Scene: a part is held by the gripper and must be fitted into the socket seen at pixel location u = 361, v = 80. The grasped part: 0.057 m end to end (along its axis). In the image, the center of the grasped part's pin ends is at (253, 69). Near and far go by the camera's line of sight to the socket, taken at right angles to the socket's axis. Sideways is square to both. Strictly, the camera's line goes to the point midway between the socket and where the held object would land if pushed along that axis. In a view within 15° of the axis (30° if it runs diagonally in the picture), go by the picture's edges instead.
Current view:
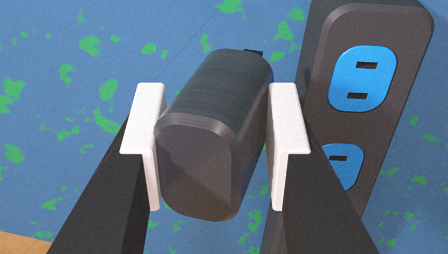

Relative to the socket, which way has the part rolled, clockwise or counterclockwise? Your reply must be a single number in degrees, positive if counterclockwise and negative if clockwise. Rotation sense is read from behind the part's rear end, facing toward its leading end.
5
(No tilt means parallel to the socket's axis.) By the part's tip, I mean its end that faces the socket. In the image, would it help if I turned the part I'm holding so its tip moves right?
No
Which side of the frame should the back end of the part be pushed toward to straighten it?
Right
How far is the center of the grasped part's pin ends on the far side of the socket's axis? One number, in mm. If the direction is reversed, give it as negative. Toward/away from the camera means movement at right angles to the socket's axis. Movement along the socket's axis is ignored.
-23.7
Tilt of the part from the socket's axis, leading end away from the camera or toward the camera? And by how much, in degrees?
Away, 11 degrees
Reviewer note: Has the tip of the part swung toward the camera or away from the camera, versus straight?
The tip has swung 11° away from the camera.
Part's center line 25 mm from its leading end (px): (232, 106)
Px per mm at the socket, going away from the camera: 2.3
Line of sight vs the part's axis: 30 degrees
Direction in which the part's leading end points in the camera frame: [0.29, -0.54, 0.79]
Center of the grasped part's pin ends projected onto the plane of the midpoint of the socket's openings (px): (251, 63)
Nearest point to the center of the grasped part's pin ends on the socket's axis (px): (365, 86)
